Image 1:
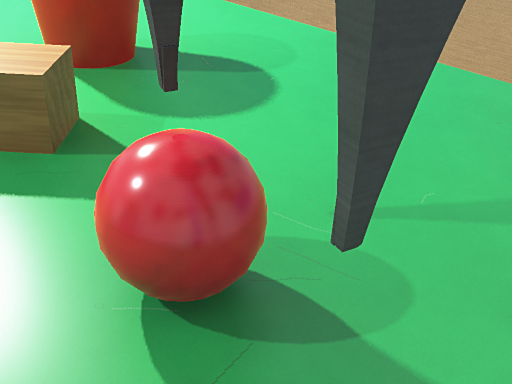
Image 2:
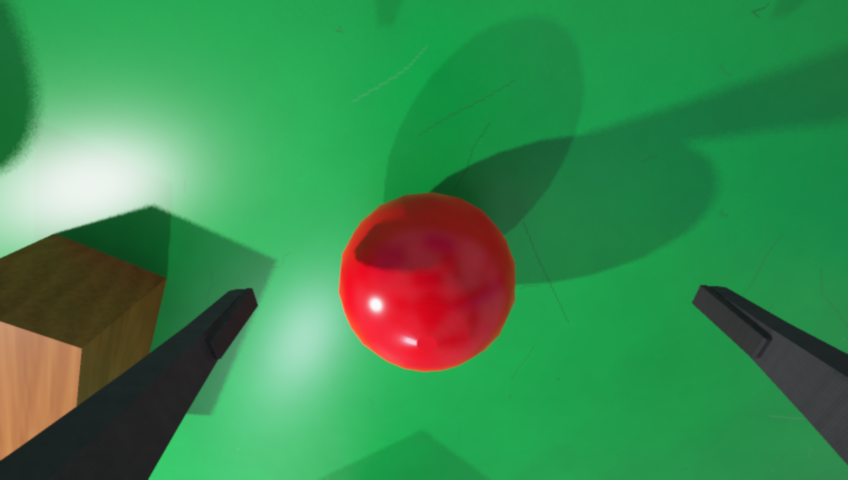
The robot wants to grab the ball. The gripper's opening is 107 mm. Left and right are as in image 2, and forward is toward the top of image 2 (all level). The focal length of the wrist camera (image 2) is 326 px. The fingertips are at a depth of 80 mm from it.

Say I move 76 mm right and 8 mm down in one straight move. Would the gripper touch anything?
Yes.

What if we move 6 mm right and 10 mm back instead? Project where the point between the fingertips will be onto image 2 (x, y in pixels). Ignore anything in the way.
[493, 324]

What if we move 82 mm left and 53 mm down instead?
[247, 207]

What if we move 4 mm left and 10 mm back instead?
[454, 324]

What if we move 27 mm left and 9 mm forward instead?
[359, 263]
